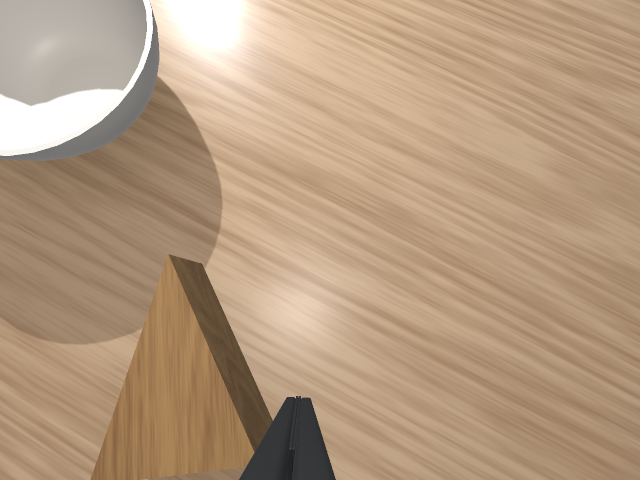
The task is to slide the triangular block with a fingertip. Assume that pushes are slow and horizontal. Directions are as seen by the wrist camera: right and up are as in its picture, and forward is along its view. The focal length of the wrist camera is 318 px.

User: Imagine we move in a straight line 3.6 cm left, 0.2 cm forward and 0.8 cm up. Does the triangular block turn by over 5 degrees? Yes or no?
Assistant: Yes
